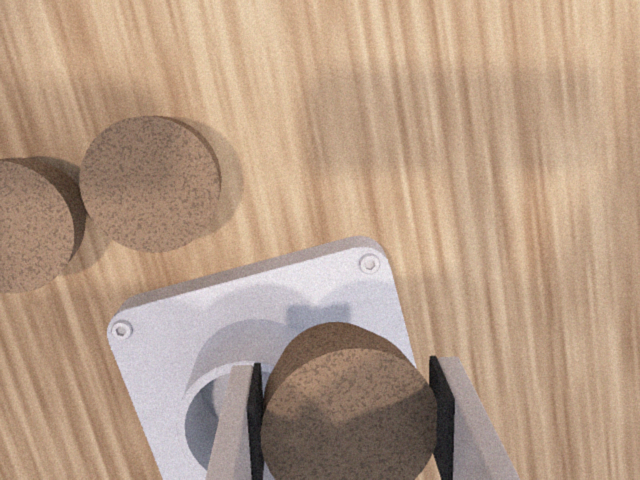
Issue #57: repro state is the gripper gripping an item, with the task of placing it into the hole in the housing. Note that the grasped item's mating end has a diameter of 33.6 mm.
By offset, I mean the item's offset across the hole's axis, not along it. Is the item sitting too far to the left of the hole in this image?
No

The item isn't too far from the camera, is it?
No, it isn't.

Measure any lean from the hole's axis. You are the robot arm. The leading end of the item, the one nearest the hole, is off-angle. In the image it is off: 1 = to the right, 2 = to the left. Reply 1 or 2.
2
